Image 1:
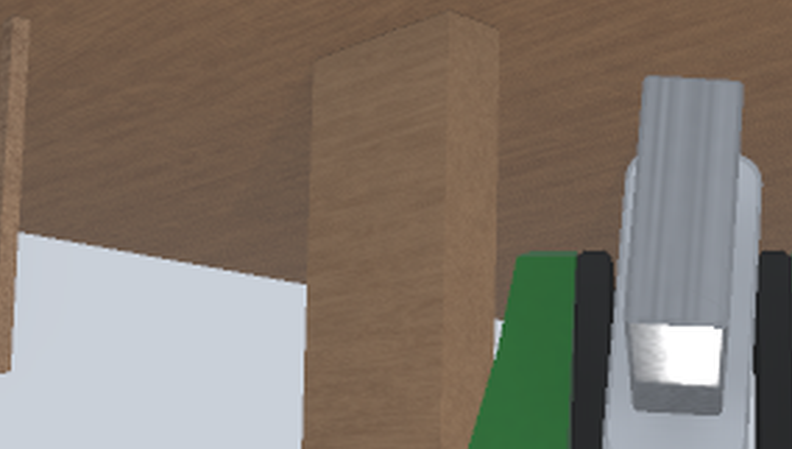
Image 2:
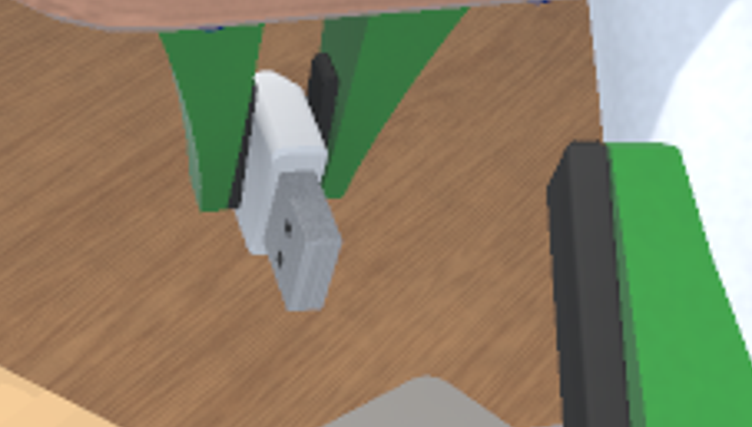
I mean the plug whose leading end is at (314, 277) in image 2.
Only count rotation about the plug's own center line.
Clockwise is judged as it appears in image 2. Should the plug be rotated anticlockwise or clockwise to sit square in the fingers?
anticlockwise
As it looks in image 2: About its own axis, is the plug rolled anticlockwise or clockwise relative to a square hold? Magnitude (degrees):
4 degrees clockwise
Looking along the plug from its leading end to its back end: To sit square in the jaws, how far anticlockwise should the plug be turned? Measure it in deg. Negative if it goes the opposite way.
+4
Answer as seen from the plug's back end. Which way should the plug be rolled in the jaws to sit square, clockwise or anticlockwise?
clockwise
